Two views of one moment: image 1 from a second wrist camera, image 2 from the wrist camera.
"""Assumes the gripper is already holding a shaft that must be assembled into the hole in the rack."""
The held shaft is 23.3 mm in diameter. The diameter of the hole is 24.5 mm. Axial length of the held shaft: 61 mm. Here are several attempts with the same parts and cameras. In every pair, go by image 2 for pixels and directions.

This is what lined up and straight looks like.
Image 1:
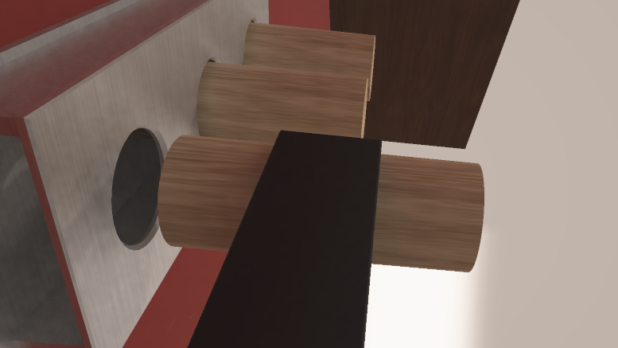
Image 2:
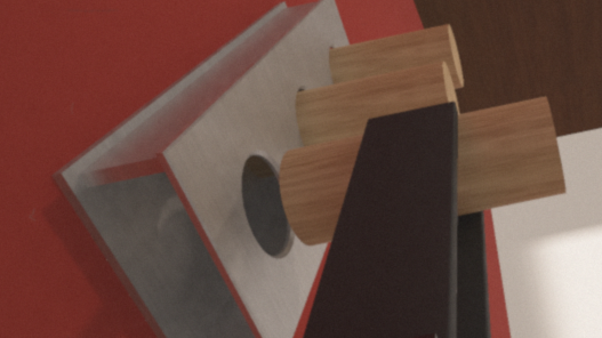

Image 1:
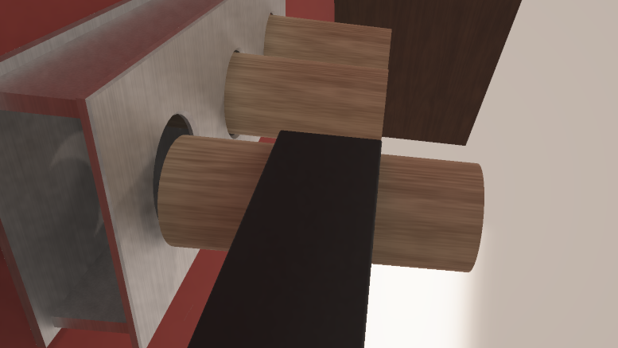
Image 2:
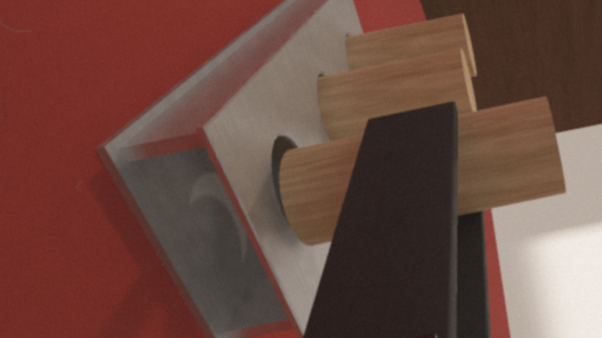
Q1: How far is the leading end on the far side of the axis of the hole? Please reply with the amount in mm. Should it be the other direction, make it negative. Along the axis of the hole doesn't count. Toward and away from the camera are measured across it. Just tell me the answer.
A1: -3.9

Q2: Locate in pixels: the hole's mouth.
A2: (297, 183)

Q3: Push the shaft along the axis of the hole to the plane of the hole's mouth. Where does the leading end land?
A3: (293, 199)

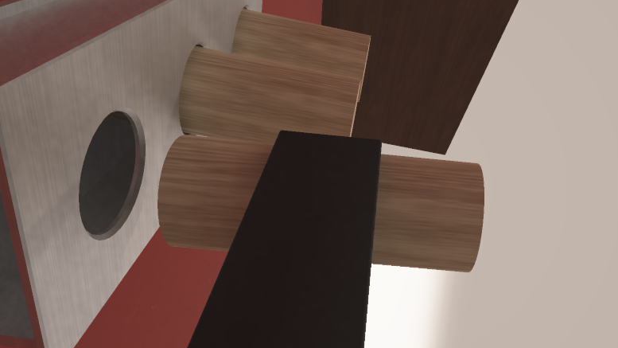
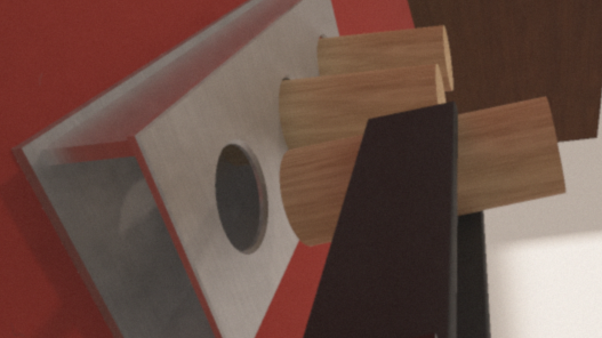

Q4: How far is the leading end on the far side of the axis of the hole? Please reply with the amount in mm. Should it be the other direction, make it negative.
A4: 5.8

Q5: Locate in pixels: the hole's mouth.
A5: (244, 196)

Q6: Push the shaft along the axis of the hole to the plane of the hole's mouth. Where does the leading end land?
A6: (255, 203)

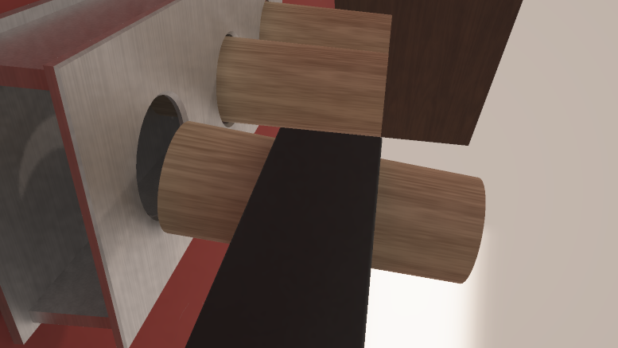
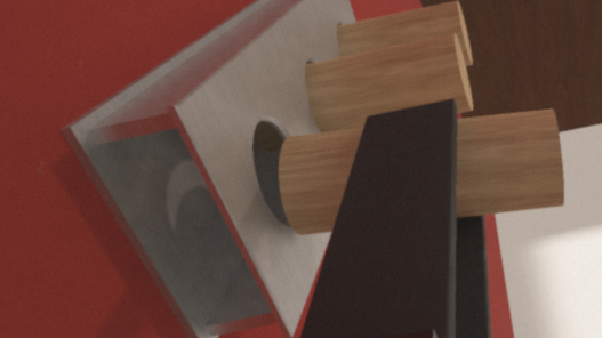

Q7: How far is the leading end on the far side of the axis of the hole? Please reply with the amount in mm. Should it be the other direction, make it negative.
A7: 0.9

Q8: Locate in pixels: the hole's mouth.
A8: (281, 171)

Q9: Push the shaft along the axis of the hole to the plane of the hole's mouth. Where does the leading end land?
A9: (287, 187)
